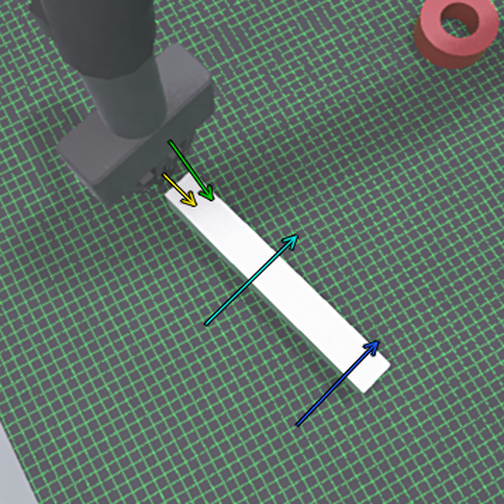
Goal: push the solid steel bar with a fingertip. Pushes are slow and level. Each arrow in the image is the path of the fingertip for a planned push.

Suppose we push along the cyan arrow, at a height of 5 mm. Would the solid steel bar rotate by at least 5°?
Yes.
